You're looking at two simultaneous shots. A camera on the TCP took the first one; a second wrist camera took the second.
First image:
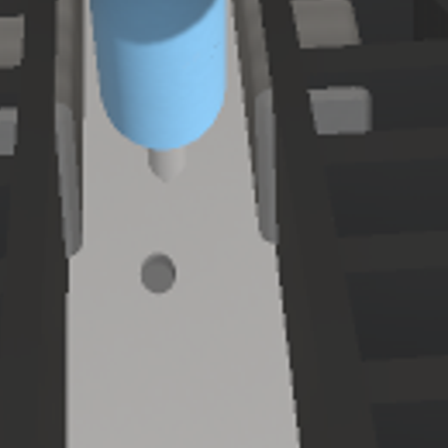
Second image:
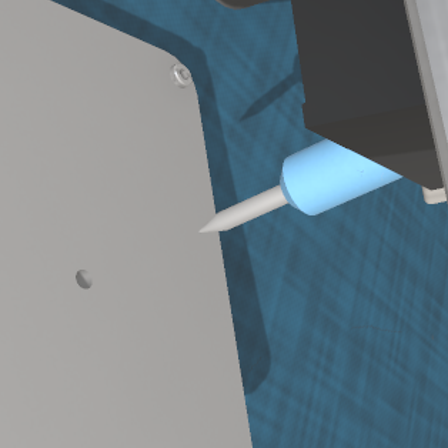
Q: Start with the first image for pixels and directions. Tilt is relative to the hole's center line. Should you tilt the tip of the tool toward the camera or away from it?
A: away
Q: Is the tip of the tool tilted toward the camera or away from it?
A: toward
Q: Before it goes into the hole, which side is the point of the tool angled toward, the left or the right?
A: It's angled toward the right.
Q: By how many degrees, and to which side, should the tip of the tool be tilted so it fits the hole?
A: 3.3° to the left
